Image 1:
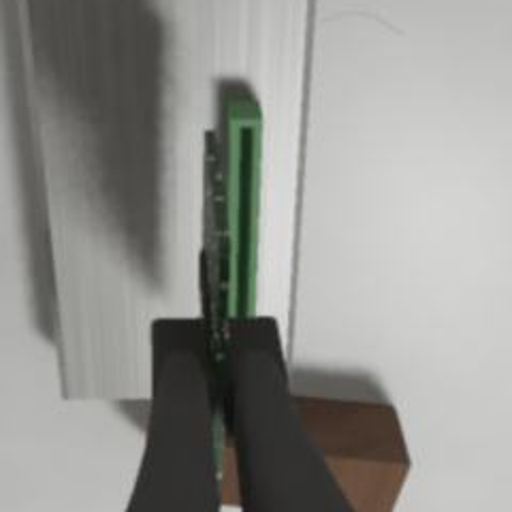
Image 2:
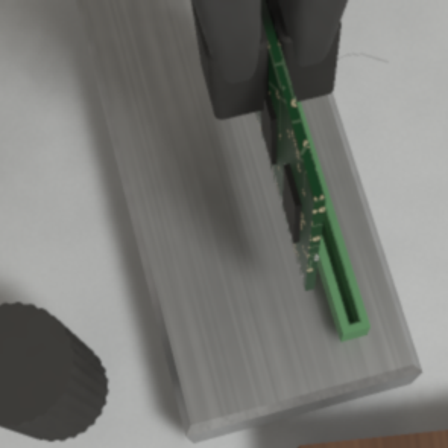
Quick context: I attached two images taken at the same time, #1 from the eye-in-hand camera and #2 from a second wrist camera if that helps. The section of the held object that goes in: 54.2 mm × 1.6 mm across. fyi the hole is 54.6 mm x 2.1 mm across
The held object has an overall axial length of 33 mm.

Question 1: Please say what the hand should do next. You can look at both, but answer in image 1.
Swing the held object's back end 3 degrees to the far side, pivoting on its leading end. Move the held object 6.5 mm right and 5.2 mm to the far side. Then guide it straight in.
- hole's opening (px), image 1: (243, 266)
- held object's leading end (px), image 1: (205, 278)
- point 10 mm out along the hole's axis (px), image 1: (247, 301)
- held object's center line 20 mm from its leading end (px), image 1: (213, 353)
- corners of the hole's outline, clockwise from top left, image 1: (240, 129), (253, 129), (245, 381), (234, 381)
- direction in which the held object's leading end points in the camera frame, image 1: [-0.01, -0.56, 0.83]
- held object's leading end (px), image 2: (270, 150)
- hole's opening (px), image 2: (312, 186)
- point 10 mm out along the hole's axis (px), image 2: (315, 161)
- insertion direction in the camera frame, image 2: [0.04, 0.20, 0.98]
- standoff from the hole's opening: 9.5 mm
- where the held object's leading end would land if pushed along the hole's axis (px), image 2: (270, 174)
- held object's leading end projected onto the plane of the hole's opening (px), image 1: (203, 245)
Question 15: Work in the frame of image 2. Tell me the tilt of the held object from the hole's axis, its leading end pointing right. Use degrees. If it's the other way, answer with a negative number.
0
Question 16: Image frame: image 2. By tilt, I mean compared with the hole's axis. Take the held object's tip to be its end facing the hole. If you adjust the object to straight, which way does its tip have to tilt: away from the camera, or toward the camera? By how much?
Away from the camera, 3 degrees
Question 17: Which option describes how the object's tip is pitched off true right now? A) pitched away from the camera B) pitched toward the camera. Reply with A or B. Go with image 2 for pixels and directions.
B
